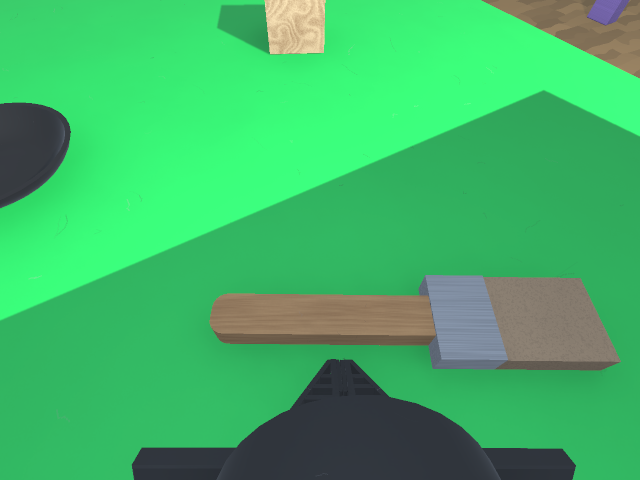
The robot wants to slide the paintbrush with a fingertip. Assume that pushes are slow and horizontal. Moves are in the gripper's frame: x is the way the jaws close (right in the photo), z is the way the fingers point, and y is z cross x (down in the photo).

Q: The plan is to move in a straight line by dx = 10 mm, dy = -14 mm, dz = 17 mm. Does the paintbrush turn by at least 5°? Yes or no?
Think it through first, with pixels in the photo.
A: The push goes from (339, 364) to (360, 313).
In the photo, it goes mostly up.
The center of mass is at (431, 320).
The push's line passes left of the center of mass.
Pushing up, left of the center of mass, turns it clockwise.
Answer: Yes
